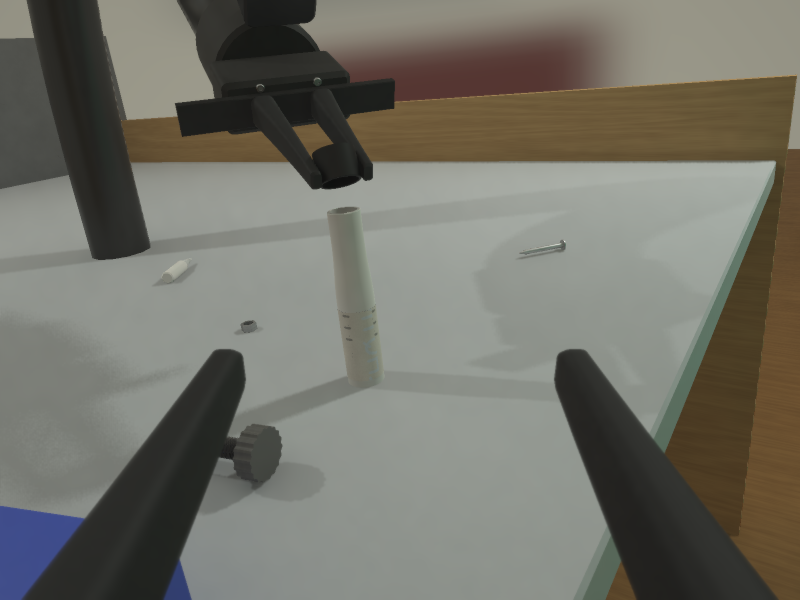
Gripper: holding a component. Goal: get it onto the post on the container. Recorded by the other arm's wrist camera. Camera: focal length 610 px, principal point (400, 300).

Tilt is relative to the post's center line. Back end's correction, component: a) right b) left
a
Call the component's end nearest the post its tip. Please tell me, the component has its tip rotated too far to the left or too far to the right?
Too far to the right.
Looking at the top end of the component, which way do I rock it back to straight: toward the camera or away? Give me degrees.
Toward the camera, 24.1°
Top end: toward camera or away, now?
away
